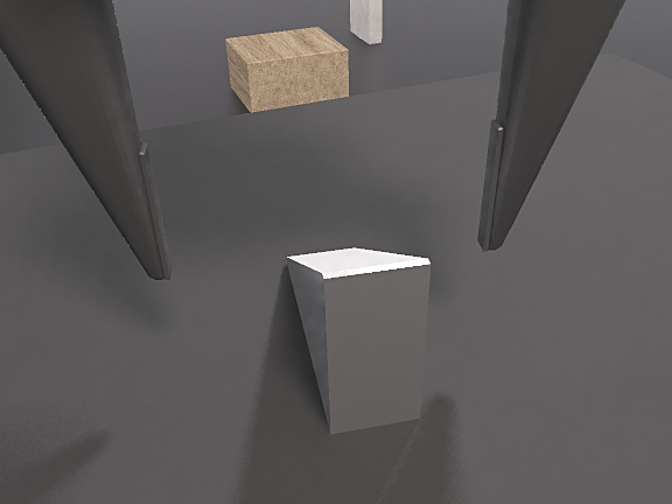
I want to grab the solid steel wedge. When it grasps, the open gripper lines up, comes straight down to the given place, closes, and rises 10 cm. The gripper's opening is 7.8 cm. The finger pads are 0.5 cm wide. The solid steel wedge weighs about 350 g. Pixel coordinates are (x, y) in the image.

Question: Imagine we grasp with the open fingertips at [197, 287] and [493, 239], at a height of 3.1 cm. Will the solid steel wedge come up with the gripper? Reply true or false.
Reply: true
